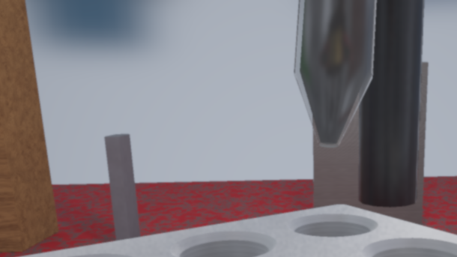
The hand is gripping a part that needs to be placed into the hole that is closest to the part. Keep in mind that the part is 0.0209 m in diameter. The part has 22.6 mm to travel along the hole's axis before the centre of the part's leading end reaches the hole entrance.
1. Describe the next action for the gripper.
Swing the part's top 4 degrees left and 20 degrees to the near side, pivoting on its tip. Shift the part 1 mm right and 4 mm to the far side. Then slide it straight in.
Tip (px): (328, 145)
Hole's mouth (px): (332, 224)
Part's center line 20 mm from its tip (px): (333, 71)
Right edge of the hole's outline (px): (370, 224)
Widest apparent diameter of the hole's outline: 77 px
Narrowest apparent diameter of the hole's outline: 20 px
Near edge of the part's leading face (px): (328, 142)
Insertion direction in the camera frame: [0.01, 0.97, 0.24]
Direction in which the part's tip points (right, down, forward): [-0.06, 0.99, -0.10]
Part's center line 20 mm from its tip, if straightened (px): (328, 64)
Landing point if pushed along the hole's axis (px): (329, 228)
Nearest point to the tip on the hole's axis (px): (332, 143)
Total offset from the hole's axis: 5 mm
